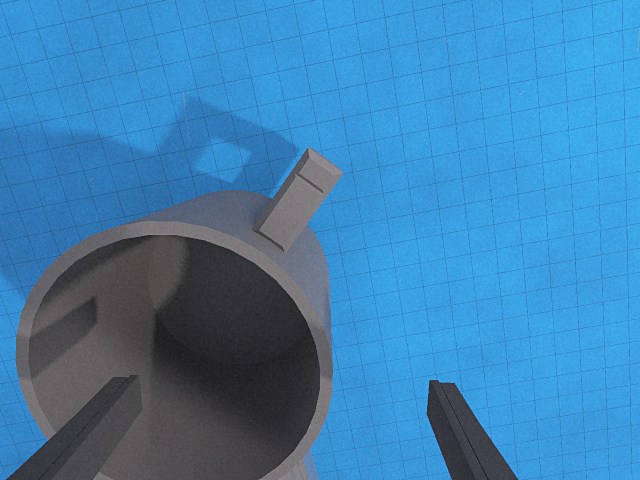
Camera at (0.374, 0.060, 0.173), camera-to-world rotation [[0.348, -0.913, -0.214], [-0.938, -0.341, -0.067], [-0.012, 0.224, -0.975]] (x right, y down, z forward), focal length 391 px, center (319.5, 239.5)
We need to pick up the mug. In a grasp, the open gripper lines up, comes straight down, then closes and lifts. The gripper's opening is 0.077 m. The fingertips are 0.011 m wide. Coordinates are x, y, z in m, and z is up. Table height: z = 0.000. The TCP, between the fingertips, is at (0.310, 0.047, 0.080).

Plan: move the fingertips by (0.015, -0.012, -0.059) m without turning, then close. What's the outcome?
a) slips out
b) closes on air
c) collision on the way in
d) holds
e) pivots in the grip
d
